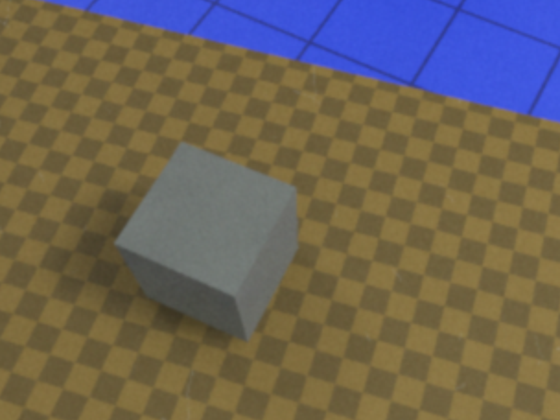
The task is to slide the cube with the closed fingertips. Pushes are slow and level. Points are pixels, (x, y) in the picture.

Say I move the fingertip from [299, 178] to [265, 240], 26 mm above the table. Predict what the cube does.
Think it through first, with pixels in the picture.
In the picture, it goes mostly down.
The center of mass is at [216, 246]. Projected to the push's height, it's at [215, 242].
The push's line passes right of the center of mass.
Pushing down, right of the center of mass, turns it clockwise.
Answer: It slides, and turns clockwise by about 20° (seen from above).
